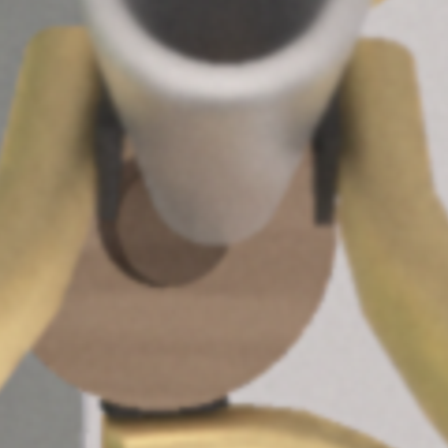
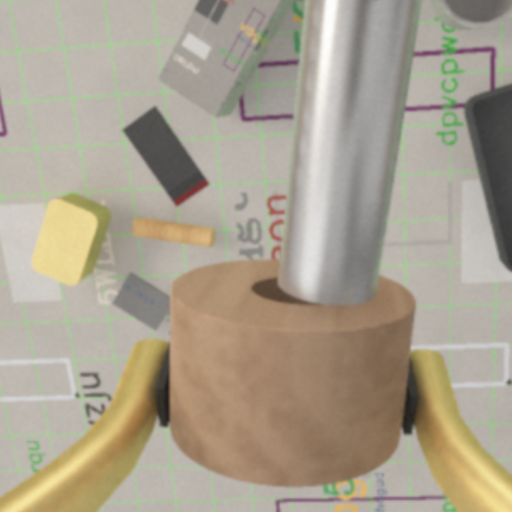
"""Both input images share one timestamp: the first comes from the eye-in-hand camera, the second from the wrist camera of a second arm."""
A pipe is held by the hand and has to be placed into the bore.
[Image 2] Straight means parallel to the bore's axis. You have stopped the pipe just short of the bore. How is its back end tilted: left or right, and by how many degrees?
Right, 3°

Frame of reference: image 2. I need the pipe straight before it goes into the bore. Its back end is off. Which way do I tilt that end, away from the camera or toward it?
Away from the camera.

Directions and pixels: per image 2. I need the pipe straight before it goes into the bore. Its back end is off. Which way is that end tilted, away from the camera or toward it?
Toward the camera.

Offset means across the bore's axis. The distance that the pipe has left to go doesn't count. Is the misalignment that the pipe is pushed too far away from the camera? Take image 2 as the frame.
No

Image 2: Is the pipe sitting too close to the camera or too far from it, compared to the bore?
Too close
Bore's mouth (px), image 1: (166,216)
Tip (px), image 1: (216,175)
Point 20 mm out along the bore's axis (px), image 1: (148,207)
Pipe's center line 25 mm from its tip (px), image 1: (218,145)
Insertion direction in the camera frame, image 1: [0.01, 0.23, 0.97]
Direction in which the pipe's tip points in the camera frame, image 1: [-0.06, 0.28, 0.96]
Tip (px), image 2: (327,286)
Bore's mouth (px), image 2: (299,289)
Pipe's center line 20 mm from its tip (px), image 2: (343,158)
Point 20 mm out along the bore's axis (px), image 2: (307,168)
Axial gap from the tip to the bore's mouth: 2.6 mm
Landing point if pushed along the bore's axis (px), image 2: (325,302)
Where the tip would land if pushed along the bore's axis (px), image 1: (218,177)
